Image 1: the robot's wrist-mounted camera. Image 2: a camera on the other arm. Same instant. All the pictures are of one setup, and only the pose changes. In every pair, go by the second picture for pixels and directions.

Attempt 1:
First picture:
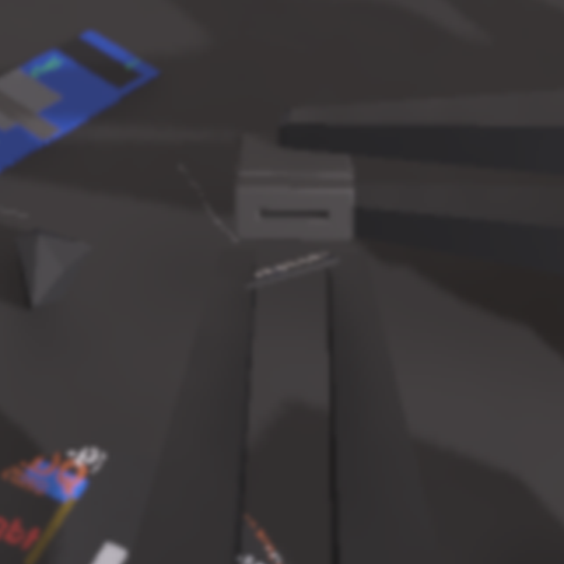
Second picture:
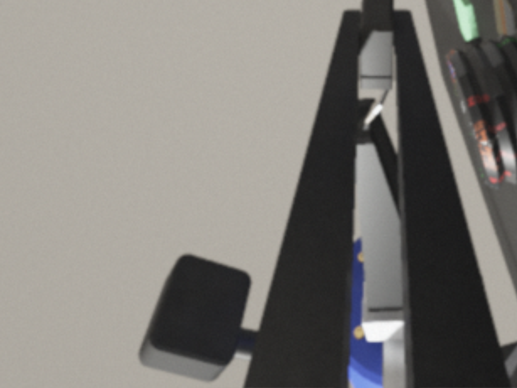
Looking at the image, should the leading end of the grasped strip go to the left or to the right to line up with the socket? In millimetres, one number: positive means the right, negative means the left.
-3
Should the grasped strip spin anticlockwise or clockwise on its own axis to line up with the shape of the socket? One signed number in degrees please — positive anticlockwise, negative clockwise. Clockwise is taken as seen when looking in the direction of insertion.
-18
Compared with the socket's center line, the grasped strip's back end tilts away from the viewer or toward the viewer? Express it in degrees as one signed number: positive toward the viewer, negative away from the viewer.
0
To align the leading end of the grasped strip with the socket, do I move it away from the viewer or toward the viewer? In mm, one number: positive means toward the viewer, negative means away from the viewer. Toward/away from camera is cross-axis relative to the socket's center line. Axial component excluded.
0
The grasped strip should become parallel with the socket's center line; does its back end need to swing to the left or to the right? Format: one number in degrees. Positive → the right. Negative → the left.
30
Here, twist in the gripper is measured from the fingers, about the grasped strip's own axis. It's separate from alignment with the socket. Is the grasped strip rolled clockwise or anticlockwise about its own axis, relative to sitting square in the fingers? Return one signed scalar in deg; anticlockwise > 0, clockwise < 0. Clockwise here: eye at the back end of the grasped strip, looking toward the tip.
18

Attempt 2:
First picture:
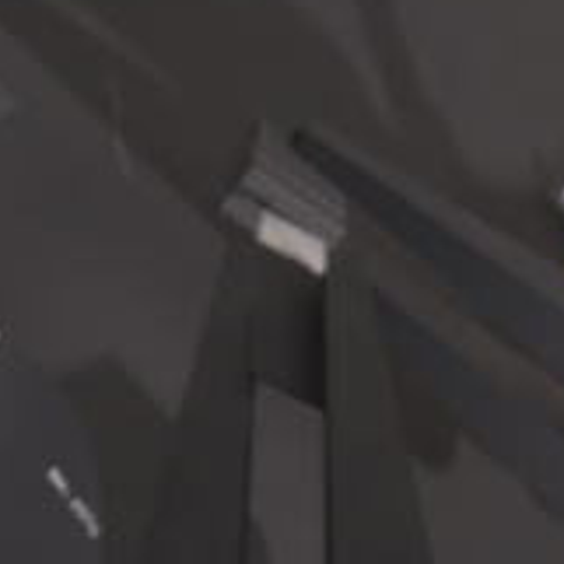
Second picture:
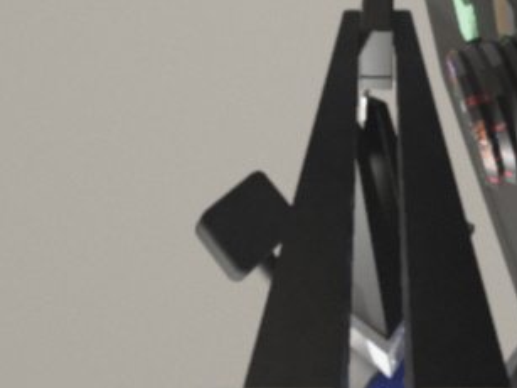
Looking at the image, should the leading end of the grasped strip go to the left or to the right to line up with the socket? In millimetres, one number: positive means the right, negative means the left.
3
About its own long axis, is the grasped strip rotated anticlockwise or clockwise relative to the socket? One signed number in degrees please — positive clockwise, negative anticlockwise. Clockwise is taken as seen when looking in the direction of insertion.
-8
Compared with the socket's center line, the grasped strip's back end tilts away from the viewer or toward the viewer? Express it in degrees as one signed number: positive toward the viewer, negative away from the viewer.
-1
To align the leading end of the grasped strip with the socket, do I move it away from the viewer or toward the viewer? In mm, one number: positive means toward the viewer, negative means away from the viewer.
0
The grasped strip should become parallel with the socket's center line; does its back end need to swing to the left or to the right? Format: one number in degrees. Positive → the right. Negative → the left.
3
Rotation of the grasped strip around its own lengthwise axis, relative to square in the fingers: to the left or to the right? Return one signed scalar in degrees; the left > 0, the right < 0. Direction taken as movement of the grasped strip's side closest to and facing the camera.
-29

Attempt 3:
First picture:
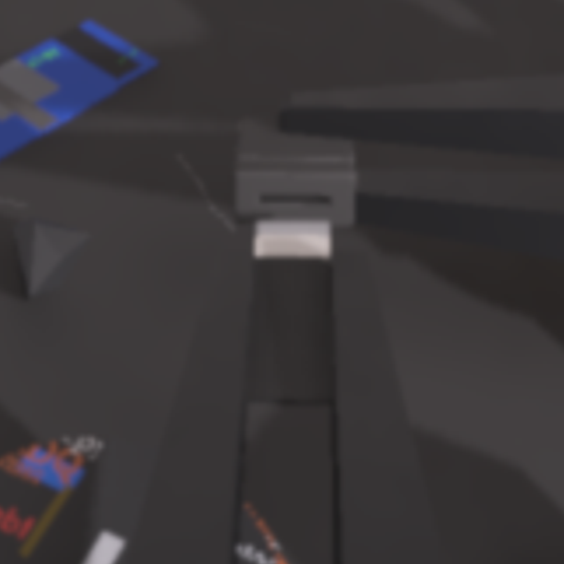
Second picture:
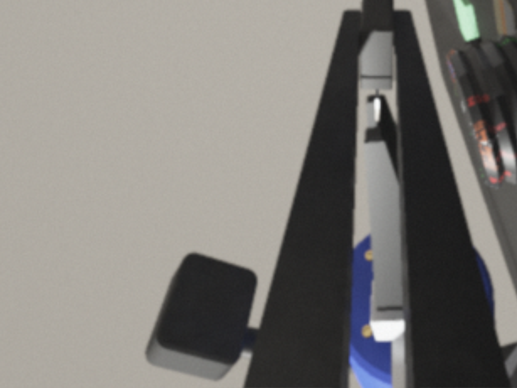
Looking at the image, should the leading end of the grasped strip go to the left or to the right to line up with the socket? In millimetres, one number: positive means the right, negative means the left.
0
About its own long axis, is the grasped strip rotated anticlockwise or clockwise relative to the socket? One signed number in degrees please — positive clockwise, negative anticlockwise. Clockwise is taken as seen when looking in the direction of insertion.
0
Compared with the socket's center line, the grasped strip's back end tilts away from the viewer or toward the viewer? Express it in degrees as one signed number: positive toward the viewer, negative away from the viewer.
0
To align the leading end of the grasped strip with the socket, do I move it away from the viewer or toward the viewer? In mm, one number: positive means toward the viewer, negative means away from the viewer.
0
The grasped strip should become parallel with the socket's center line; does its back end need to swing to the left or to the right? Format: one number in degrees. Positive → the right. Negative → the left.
0
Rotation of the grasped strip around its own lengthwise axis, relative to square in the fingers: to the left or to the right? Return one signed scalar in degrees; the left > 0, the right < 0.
0

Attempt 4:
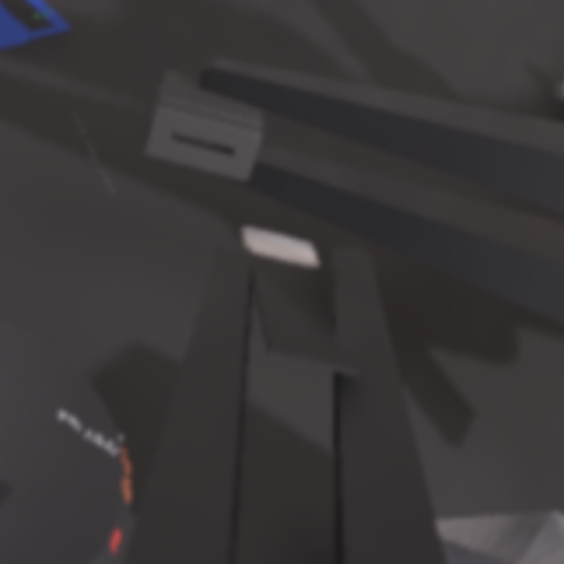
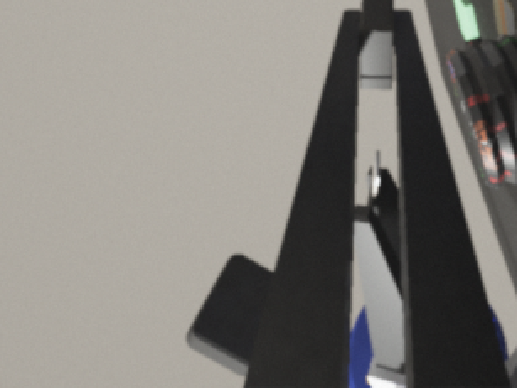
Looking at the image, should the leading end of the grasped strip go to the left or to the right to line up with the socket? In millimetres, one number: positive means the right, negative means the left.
0
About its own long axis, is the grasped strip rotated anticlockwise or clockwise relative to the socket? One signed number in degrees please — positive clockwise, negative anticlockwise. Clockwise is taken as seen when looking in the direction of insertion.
1
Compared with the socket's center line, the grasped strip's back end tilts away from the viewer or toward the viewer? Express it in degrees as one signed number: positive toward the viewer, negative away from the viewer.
3
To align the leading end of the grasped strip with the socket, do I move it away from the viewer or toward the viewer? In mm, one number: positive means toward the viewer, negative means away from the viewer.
-13
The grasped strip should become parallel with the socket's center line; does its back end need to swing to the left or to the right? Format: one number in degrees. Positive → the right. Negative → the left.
7
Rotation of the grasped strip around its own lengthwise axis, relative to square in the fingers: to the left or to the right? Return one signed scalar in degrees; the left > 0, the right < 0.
-16

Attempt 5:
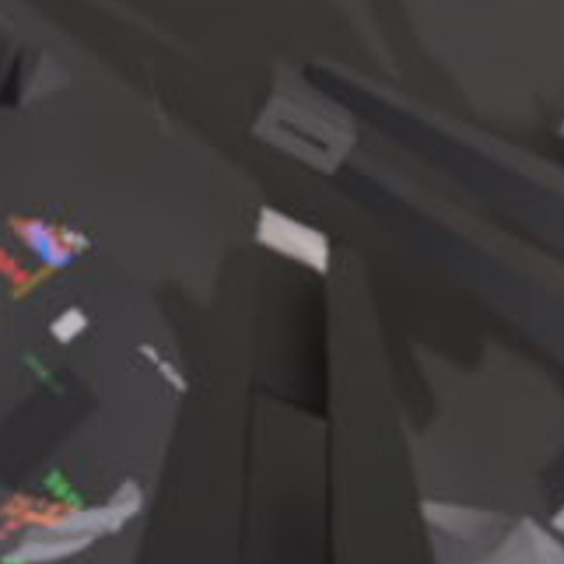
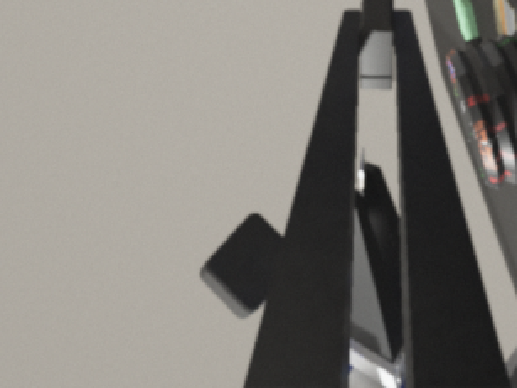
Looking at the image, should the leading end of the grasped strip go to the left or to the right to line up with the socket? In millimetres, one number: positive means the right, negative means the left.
6
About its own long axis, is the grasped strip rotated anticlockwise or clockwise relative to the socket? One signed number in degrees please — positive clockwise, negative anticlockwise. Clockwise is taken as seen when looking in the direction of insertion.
-2
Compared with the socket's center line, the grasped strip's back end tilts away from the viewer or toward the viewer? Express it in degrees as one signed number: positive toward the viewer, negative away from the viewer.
0
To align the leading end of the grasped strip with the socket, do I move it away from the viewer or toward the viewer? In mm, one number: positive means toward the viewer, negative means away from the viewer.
5
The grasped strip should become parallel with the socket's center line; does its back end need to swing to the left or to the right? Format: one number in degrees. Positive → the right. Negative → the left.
0
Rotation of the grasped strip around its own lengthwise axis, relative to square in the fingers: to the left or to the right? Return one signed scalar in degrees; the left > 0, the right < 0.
-28

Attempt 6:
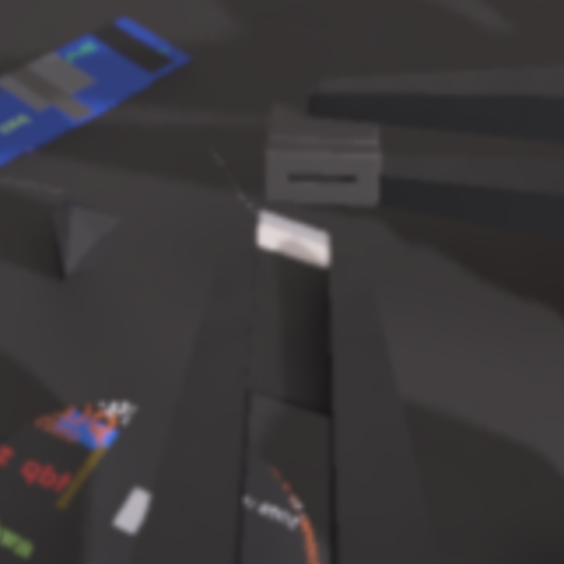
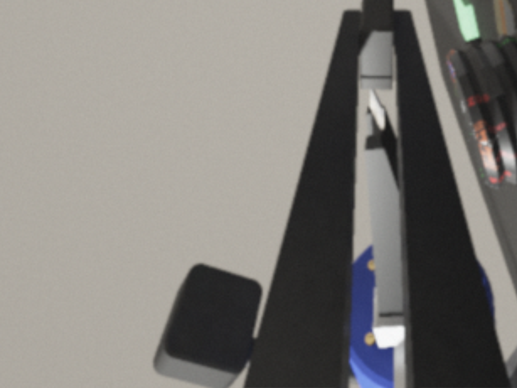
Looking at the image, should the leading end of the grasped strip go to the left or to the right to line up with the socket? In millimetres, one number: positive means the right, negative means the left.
0
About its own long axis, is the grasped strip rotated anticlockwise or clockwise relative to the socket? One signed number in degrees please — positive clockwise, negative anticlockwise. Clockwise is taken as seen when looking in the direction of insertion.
21
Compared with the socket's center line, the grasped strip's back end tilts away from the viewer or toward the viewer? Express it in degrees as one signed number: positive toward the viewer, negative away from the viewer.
2
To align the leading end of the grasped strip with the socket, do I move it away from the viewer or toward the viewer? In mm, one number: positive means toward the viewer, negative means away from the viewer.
4
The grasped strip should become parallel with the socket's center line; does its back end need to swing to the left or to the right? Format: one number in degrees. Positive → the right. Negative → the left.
-1
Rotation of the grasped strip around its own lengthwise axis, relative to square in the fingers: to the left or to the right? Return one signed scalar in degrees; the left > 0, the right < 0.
-21
